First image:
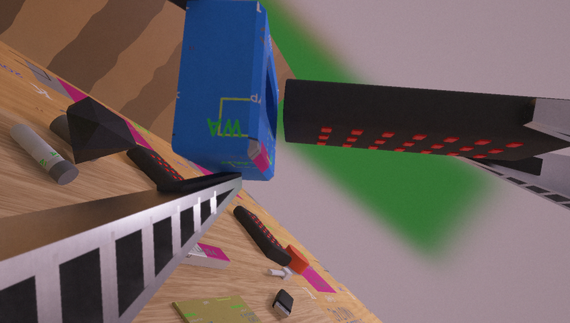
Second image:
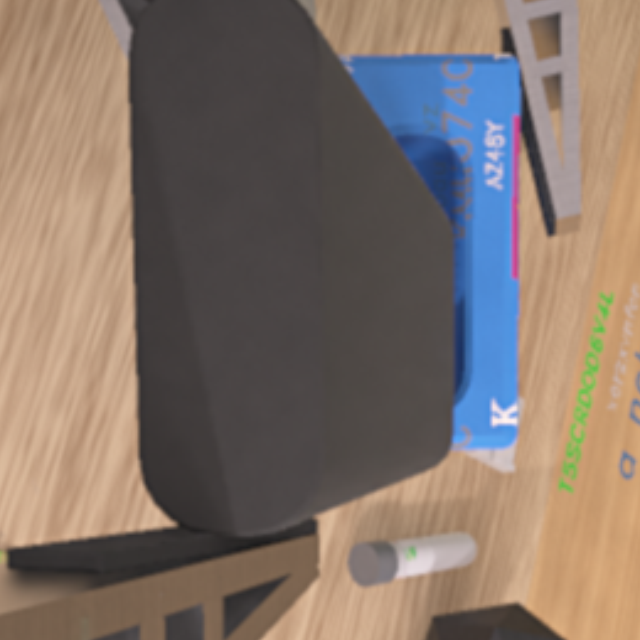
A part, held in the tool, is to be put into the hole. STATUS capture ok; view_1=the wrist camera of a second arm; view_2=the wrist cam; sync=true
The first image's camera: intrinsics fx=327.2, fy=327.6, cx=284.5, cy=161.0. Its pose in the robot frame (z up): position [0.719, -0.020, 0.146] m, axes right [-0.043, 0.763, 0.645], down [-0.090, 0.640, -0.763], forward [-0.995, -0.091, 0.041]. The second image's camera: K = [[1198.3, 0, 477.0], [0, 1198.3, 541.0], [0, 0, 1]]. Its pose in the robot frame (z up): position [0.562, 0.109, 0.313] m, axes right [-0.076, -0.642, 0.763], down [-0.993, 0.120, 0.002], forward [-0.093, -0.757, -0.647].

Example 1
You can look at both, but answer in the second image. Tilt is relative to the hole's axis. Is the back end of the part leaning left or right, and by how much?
Left, 2°
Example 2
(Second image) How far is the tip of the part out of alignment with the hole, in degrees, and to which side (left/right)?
2 degrees, right
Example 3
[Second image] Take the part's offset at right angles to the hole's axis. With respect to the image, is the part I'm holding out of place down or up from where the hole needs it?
down
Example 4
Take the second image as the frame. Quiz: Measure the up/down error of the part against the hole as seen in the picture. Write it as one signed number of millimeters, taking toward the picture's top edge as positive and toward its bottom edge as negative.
-12 mm
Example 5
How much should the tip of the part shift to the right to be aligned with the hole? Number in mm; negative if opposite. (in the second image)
1
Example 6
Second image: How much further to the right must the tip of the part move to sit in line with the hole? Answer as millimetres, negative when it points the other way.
1
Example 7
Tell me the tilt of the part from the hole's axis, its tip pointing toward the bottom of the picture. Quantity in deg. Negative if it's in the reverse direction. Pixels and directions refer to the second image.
-1
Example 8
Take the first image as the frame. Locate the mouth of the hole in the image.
(272, 102)
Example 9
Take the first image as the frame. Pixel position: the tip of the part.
(285, 114)
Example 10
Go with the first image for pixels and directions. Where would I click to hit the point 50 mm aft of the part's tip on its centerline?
(402, 123)
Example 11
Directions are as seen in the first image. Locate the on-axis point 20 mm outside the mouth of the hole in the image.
(322, 104)
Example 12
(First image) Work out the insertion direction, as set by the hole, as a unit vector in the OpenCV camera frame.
[-1.00, -0.04, 0.05]
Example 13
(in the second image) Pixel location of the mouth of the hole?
(413, 273)
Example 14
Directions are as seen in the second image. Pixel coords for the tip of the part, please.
(406, 338)
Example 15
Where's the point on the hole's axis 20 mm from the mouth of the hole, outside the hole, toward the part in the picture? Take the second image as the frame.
(401, 257)
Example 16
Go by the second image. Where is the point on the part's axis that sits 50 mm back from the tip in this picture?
(353, 315)
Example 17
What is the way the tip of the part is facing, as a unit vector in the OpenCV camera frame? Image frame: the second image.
[0.08, -0.11, 0.99]
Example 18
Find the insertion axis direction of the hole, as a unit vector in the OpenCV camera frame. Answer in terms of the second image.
[0.04, -0.10, 0.99]
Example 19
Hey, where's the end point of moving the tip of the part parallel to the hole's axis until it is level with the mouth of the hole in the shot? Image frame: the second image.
(409, 340)
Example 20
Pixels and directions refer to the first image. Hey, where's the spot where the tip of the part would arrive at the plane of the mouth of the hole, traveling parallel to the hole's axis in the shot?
(274, 113)
